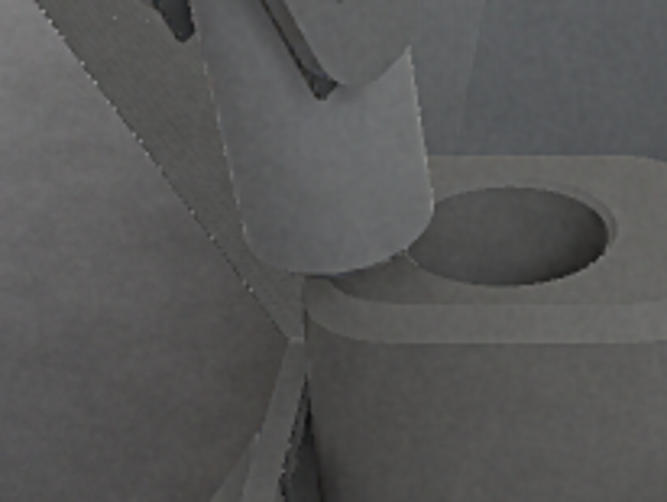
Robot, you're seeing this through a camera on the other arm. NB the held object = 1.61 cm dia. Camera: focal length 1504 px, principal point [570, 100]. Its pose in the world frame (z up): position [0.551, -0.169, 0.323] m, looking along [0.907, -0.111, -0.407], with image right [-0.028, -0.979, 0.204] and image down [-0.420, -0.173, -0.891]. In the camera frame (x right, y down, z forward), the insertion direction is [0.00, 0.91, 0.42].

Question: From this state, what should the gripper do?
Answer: Tilt the held object's back end 5.4° to the right and 5.1° further from the camera, pivoting on its leading end. Shift the held object 14.1 mm to the right and 1.5 mm further from the camera. Then slide it straight in.

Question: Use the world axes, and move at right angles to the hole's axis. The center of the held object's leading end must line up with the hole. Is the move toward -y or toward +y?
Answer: -y

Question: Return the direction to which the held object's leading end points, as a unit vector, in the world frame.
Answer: [0.10, -0.29, -0.95]

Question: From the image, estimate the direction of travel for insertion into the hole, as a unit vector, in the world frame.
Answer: [0.00, -0.20, -0.98]

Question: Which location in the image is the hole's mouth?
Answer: [506, 227]

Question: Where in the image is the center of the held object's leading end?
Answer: [343, 235]

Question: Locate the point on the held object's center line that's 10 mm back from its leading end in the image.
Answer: [324, 137]

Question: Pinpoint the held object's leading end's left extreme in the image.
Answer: [273, 245]

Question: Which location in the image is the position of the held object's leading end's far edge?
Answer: [344, 197]

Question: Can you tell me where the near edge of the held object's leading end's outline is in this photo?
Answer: [342, 277]

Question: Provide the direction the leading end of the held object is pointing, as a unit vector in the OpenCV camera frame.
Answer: [0.08, 0.86, 0.51]

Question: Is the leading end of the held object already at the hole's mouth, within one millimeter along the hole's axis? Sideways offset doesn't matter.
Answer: yes

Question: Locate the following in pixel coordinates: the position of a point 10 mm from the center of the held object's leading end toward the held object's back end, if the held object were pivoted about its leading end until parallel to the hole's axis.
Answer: [335, 131]

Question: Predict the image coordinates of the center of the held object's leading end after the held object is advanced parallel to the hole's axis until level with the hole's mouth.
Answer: [344, 245]
